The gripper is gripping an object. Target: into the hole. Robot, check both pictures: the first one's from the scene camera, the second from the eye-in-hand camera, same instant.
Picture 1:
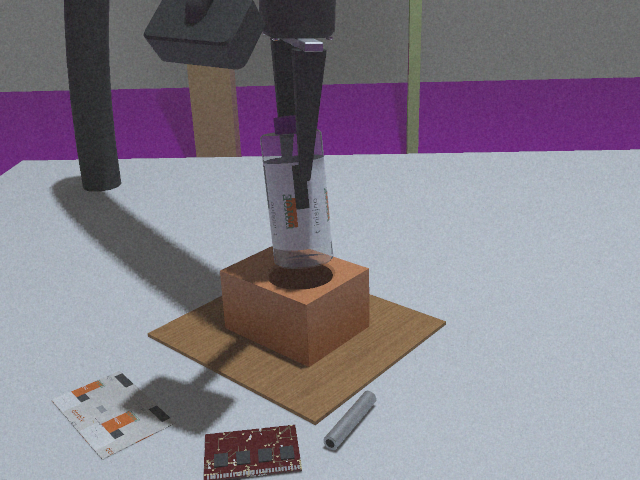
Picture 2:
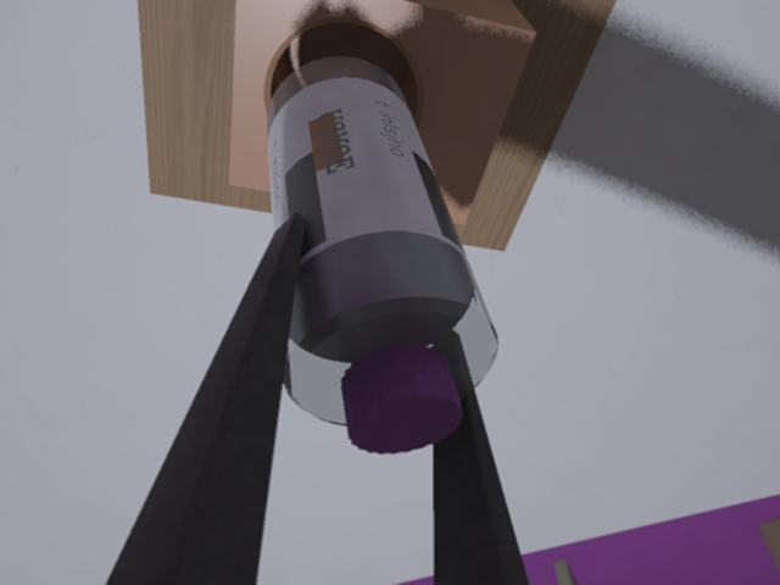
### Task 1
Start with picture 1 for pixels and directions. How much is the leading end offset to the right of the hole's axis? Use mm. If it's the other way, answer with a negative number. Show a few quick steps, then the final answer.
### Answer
Leading end at (304, 261), hole at (300, 273)
Gap along the axis ≈ 10.2 mm
Pushed straight in, it lands at (304, 272)
Its miss has a component of 3.9 px to the right
Scale that way ≈ 1.24 px/mm
Offset = 3.9 / 1.24 = 3.1 mm
Answer: 3.1

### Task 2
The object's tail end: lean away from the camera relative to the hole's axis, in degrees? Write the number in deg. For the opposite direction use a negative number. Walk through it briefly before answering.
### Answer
If it were straight, the object would be seen about 65° from end-on
It's seen about 75° from end-on
Its tail end leans 75 - 65 = 10° further from the camera, so its leading end points nearer to the camera
Answer: 10

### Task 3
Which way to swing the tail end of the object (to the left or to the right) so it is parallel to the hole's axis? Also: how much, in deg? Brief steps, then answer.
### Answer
Leading end at (304, 261)
50 mm back along its center line: (297, 199)
If it were straight, that would be at (301, 202)
The difference has a component of 3.8 px to the left
At about 1.29 px/mm, that's 3.8 / 1.29 = 2.9 mm
Its tail end leans asin(2.9 / 50) = 3° that way, so its leading end points to the right
Answer: Right, 3°
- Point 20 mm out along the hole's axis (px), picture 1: (299, 250)
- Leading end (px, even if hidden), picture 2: (338, 123)
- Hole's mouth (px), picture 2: (344, 103)
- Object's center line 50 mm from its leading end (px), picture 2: (359, 218)
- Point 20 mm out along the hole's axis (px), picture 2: (343, 127)
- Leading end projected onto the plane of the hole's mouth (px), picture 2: (339, 110)

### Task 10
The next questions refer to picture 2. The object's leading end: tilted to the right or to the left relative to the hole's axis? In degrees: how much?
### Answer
Left, 9°

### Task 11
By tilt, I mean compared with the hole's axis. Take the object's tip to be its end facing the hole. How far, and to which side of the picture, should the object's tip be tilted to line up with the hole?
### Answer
9° to the right

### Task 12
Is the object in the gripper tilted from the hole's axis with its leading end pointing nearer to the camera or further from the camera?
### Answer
Nearer

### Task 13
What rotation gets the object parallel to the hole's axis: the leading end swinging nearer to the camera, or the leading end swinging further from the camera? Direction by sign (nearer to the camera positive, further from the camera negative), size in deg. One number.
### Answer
-6
